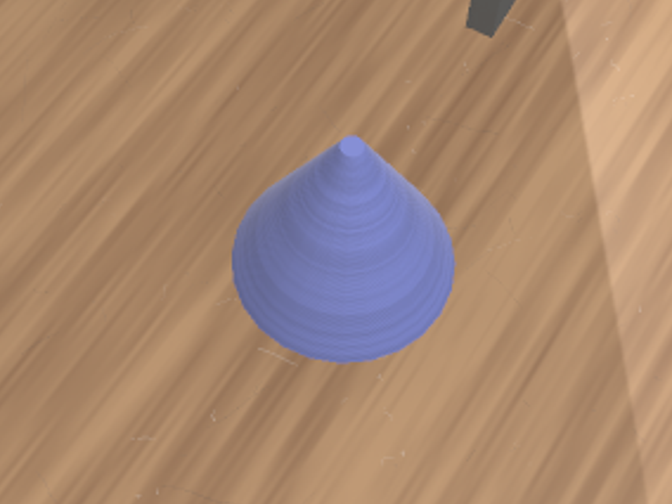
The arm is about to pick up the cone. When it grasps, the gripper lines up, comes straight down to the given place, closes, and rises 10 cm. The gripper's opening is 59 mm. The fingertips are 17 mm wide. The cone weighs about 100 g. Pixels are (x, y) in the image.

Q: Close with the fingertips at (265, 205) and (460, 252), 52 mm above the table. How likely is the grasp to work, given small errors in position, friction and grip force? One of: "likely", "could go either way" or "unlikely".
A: unlikely
